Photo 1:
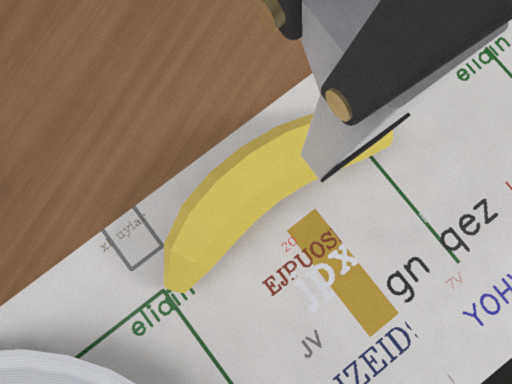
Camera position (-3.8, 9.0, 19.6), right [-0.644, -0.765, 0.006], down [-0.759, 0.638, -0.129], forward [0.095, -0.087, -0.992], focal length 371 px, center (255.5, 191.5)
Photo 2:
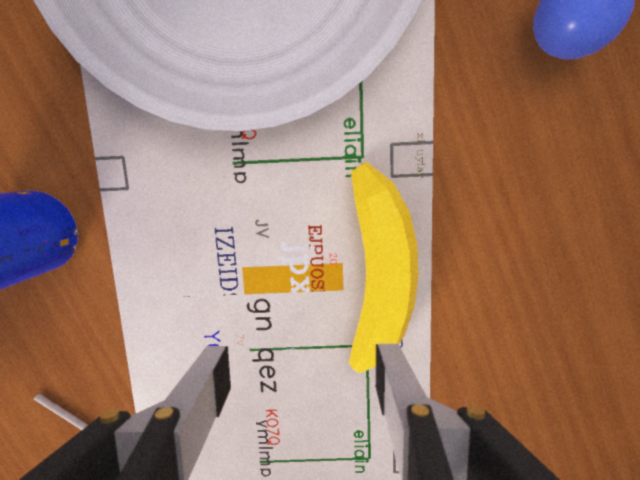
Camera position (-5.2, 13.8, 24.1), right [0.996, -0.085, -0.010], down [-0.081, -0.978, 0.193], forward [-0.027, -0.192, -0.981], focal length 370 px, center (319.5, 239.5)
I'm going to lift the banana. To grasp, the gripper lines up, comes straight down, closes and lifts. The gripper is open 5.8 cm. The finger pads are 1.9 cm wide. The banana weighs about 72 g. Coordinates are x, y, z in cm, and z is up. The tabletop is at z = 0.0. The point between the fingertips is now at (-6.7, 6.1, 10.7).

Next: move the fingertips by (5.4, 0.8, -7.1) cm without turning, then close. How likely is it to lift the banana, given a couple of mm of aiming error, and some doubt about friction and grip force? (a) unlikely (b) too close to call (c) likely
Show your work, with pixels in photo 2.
Open fingertips: (351, 283) and (451, 281)
Their height above the table: 3.6 cm
Way in: clear.
Between the pads: nothing. They close 0.7 cm short of it.
Answer: a
